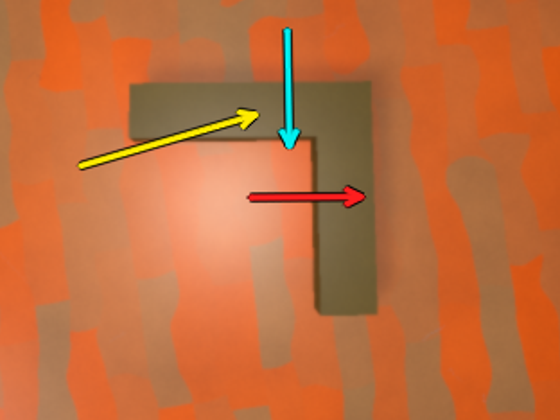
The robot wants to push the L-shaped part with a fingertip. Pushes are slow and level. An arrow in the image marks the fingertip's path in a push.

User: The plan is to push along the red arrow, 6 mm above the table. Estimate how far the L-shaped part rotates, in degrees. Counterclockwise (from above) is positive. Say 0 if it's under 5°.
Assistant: 16
